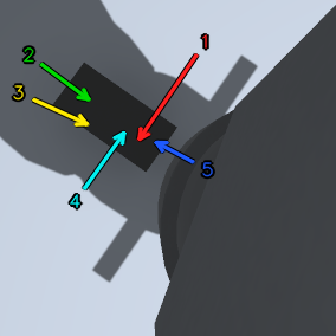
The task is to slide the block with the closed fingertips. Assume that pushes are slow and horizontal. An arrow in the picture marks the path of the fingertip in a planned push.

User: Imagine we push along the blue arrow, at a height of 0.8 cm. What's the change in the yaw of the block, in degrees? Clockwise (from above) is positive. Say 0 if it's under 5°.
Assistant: 0

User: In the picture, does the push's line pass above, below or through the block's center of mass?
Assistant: Through it

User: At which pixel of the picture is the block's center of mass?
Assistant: (117, 119)

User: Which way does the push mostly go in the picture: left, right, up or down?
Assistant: left

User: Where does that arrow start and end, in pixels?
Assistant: From (192, 161) to (156, 142)
